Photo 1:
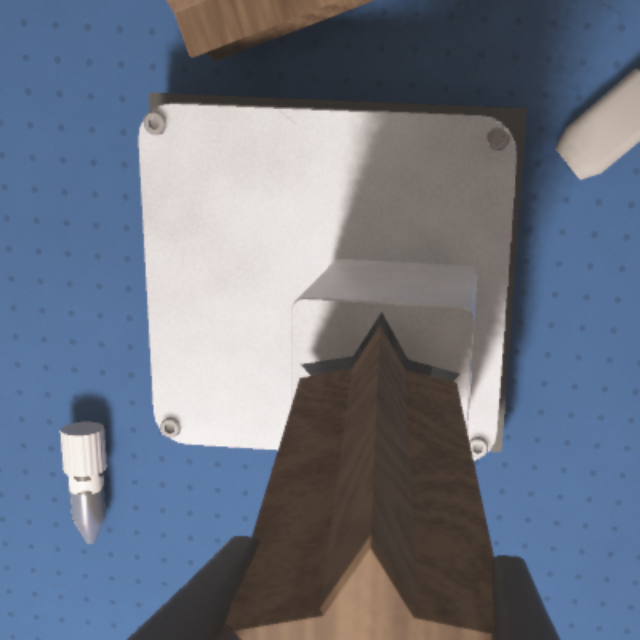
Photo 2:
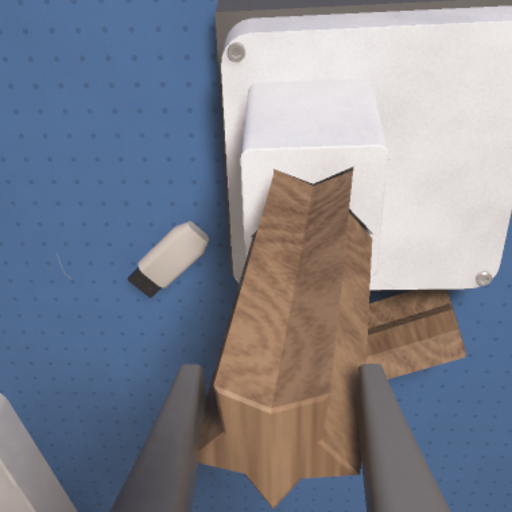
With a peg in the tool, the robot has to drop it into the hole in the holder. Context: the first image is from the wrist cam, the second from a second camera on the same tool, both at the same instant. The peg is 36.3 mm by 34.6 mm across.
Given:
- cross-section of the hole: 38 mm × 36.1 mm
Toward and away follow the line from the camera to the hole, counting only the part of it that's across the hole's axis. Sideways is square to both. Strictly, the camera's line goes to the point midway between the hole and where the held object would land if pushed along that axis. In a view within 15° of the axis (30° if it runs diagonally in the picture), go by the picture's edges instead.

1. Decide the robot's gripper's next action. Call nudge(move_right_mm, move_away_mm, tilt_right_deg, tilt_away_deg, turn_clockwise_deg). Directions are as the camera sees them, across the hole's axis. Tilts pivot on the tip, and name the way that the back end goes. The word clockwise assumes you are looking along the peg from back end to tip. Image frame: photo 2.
nudge(-0.1, 1.4, 6, 2, 0)
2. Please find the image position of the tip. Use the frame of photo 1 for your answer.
(377, 403)
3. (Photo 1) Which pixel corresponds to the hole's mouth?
(379, 394)
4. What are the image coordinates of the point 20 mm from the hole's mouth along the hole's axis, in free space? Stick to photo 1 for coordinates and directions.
(368, 422)
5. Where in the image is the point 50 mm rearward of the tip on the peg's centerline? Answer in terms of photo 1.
(374, 496)
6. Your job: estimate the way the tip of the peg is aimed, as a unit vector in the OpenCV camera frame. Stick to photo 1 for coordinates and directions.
[-0.03, -0.34, 0.94]
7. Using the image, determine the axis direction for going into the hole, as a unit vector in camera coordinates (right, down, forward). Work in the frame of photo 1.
[0.08, -0.31, 0.95]
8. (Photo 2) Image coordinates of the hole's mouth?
(312, 217)
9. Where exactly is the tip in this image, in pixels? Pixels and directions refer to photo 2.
(312, 217)
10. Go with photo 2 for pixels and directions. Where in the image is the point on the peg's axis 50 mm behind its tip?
(296, 310)
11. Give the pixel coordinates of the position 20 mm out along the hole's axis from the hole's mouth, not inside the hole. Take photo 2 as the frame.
(313, 251)
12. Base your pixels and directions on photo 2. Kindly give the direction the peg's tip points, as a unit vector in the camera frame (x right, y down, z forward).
[0.18, -0.65, 0.74]
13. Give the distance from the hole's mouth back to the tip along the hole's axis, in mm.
3 mm
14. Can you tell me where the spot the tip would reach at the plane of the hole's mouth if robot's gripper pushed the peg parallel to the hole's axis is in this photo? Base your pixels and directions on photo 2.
(312, 213)
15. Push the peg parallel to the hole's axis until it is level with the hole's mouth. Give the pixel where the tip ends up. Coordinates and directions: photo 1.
(379, 399)
